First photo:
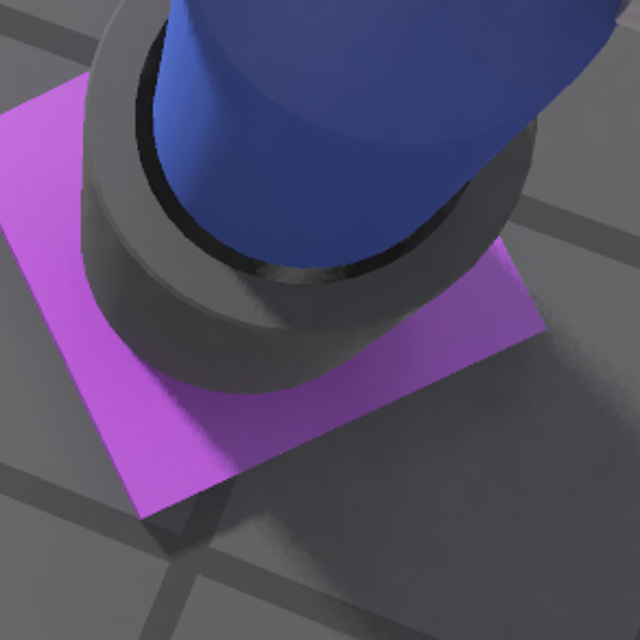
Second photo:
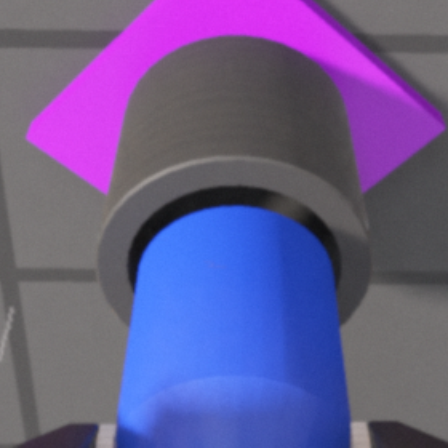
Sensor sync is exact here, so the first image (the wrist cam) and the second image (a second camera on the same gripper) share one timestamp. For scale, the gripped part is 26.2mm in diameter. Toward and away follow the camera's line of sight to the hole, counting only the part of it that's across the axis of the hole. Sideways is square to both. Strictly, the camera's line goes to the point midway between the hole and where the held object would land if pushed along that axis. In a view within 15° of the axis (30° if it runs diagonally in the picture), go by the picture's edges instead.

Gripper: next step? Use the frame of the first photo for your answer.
It's lined up and straight, so slide it straight in.
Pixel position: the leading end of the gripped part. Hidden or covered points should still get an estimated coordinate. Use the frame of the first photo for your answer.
(310, 115)
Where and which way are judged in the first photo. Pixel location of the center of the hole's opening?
(307, 113)
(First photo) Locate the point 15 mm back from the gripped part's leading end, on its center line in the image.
(358, 25)
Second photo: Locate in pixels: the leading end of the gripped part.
(235, 280)
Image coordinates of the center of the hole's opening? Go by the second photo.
(234, 270)
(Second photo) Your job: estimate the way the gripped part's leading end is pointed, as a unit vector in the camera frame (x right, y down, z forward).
[-0.01, -0.49, 0.87]
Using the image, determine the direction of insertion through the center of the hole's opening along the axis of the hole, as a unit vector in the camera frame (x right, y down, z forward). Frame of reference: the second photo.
[-0.01, -0.49, 0.87]
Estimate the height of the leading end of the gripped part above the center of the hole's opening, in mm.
1.2 mm
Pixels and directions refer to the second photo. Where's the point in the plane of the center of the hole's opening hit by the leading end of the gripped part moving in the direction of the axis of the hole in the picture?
(235, 273)
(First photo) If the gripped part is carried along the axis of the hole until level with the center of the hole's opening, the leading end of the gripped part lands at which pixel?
(307, 120)
